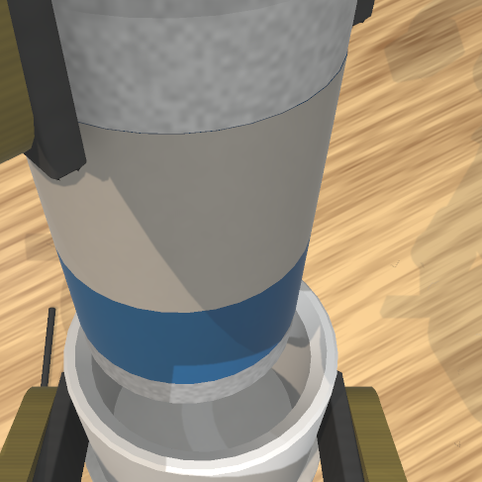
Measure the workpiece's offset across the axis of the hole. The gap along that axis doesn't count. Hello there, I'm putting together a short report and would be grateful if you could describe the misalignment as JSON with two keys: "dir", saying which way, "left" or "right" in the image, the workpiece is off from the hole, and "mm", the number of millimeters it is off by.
{"dir": "left", "mm": 1.2}
